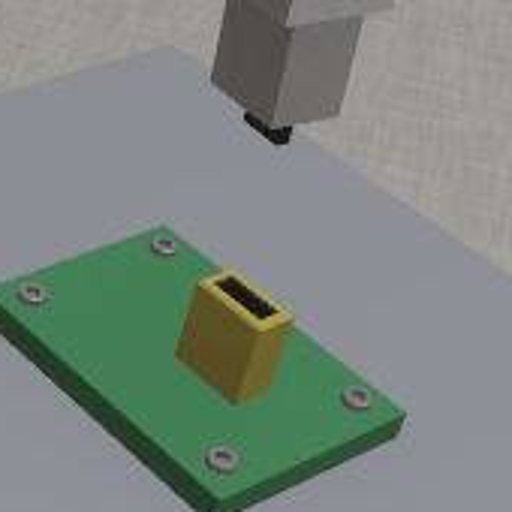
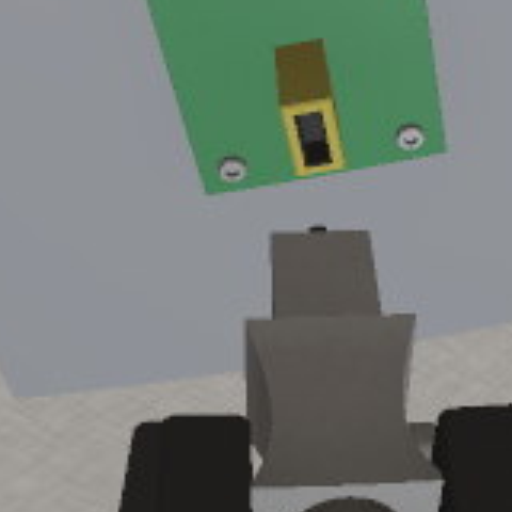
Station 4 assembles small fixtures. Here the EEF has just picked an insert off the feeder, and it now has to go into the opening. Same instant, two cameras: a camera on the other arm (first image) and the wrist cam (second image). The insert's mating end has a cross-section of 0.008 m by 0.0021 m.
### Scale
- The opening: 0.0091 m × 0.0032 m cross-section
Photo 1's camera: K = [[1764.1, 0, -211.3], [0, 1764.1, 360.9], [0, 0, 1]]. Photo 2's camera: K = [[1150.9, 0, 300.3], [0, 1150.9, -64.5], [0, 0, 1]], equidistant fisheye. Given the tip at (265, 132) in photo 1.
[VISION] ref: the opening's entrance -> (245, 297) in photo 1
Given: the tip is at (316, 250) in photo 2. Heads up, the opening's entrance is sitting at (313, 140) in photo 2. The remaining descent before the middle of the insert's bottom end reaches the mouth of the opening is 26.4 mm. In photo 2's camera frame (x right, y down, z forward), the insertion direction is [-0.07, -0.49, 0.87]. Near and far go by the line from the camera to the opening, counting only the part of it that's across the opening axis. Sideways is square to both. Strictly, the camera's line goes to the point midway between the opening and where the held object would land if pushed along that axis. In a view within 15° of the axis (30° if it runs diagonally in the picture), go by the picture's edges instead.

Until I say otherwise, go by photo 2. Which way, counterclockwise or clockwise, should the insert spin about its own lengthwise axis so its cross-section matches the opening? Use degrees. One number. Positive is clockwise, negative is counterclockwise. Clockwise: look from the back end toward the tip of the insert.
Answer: -11.2
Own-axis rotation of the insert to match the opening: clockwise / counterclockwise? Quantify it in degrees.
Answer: 11.2° counterclockwise
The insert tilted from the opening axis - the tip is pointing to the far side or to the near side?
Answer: Far side
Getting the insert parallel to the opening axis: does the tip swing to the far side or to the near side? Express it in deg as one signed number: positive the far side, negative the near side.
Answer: -4.8
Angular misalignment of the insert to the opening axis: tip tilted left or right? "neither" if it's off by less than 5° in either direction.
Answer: neither
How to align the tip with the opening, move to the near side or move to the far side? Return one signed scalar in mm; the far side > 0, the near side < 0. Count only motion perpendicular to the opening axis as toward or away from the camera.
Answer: 4.6
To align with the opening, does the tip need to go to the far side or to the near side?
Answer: Far side
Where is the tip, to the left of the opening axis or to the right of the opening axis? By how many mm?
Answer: 1.3 mm left
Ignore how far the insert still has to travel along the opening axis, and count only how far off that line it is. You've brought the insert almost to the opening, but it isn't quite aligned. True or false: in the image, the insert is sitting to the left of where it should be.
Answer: True
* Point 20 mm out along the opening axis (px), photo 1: (282, 185)
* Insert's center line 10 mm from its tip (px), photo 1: (280, 67)
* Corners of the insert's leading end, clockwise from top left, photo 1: (244, 120), (255, 118), (287, 144), (276, 146)
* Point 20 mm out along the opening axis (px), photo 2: (325, 239)
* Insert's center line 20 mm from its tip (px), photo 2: (327, 369)
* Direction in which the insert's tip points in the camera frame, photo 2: [-0.05, -0.42, 0.91]
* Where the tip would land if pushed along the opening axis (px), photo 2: (300, 115)
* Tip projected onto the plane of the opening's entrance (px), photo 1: (219, 281)
